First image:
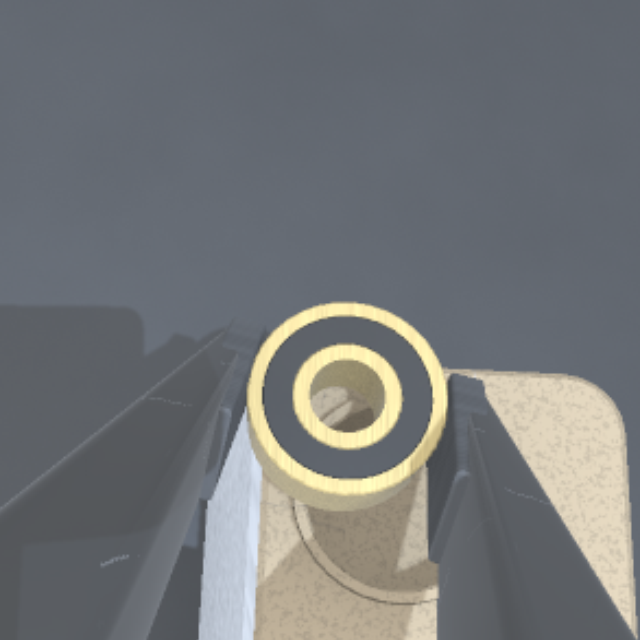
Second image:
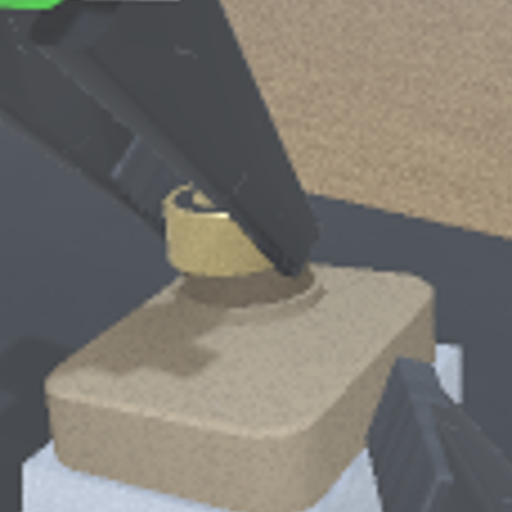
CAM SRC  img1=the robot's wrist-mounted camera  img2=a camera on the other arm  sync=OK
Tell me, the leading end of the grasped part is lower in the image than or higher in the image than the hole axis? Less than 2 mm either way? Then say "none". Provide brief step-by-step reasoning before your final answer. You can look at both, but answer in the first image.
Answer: Leading end at [339, 419], hole at [400, 493]
Gap along the axis ≈ 2.0 mm
Pushed straight in, it lands at [338, 422]
Its miss has a component of 71.8 px toward the top of the picture
Scale that way ≈ 5.49 px/mm
Offset = 71.8 / 5.49 = 13.1 mm
So: Higher
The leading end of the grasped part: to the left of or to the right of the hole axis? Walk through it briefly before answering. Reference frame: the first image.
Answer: Leading end at [339, 419], hole at [400, 493]
Gap along the axis ≈ 2.0 mm
Pushed straight in, it lands at [338, 422]
Its miss has a component of 59.0 px left
Scale that way ≈ 5.62 px/mm
Offset = 59.0 / 5.62 = 10.5 mm
So: Left
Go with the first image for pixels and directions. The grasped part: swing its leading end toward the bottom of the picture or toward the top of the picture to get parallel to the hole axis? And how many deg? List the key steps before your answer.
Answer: Leading end at [339, 419]
10 mm back along its center line: [344, 404]
If it were straight, that would be at [343, 404]
The difference has a component of 0.3 px toward the bottom of the picture
At about 5.69 px/mm, that's 0.3 / 5.69 = 0.1 mm
Its back end leans asin(0.1 / 10) = 1° that way, so its leading end points toward the top of the picture
So: 1 degree down
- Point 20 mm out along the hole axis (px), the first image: [416, 470]
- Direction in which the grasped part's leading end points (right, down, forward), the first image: [0.02, 0.30, 0.95]
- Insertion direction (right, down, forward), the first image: [0.03, 0.30, 0.95]
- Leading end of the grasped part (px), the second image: [230, 252]
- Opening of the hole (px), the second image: [247, 280]
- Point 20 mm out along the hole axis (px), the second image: [241, 205]
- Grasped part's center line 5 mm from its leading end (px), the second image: [229, 234]
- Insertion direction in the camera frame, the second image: [0.15, 0.92, 0.37]
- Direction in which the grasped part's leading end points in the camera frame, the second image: [0.14, 0.91, 0.38]
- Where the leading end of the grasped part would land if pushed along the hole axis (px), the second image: [230, 259]
